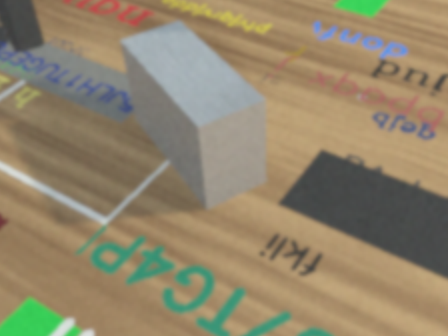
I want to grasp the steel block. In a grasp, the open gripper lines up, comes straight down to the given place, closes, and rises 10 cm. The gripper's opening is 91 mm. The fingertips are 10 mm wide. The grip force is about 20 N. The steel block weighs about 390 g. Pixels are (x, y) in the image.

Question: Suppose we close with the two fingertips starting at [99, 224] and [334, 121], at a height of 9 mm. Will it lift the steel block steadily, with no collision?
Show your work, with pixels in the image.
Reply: Way in: clear.
The fingers overlap it by 27 mm from their tips.
Width at the pads: 23 mm
Once gripped, the pads press on it head-on.
Weight: about 390 g
Center of mass: [192, 110], 24 mm horizontally from the middle of where it's gripped
The pads can hold that.
Answer: Yes.
